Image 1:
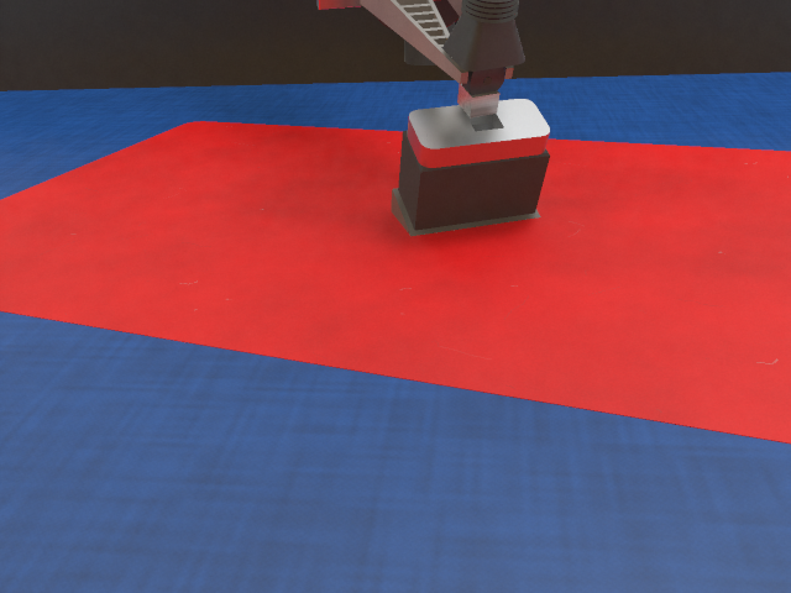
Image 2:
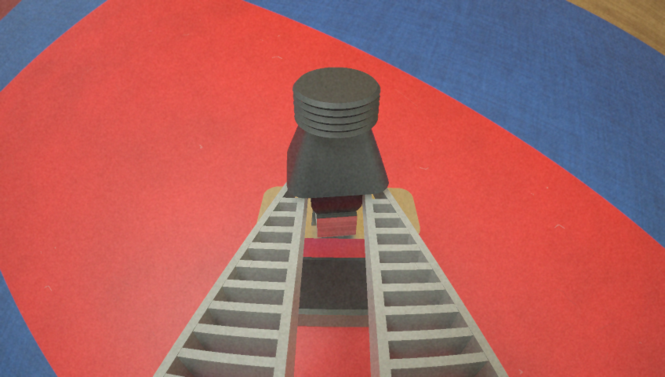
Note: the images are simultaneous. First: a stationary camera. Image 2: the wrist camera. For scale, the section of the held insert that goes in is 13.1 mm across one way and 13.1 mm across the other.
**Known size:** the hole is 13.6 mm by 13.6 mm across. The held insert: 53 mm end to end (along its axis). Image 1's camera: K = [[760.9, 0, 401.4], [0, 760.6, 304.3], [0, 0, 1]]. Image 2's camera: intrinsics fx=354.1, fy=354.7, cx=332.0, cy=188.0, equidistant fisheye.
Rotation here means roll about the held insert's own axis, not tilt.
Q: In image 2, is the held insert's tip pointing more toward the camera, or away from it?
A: Away
